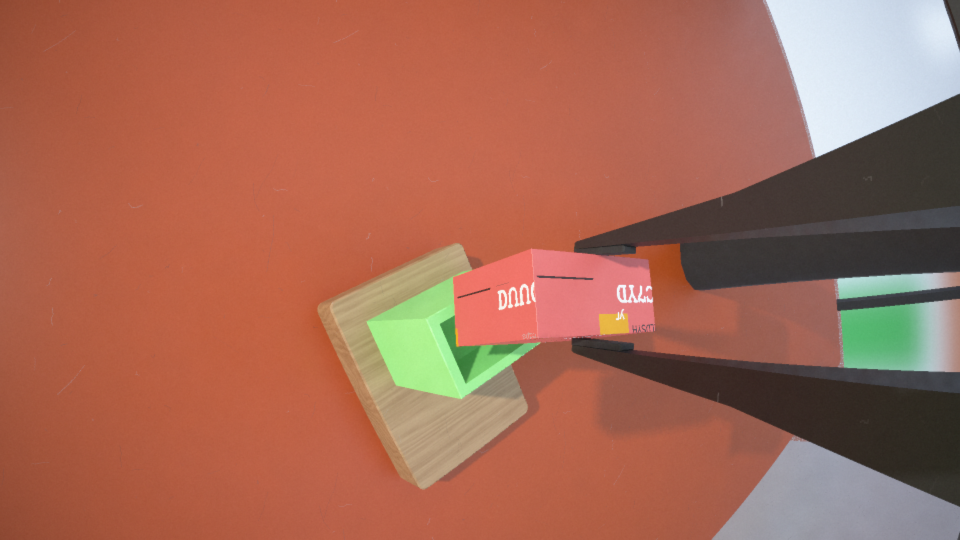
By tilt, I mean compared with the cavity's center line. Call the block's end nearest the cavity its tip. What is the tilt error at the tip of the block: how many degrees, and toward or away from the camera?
5° away from the camera
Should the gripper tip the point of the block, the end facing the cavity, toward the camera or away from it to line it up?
Toward the camera
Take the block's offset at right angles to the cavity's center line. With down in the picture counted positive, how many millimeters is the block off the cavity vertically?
-4.4 mm
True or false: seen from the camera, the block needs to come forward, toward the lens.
False
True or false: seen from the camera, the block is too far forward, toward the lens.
True
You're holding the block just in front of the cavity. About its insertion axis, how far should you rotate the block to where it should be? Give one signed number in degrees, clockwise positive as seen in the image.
-26°
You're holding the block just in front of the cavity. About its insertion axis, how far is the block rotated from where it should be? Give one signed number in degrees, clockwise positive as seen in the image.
+26°
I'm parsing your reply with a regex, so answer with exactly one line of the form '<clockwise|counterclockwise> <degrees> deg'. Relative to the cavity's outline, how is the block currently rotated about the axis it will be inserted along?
clockwise 26 deg
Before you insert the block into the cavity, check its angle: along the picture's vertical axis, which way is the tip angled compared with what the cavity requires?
Down
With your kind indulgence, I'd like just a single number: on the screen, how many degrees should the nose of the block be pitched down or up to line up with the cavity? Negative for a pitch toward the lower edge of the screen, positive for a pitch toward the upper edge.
+4°
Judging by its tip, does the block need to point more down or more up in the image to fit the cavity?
up
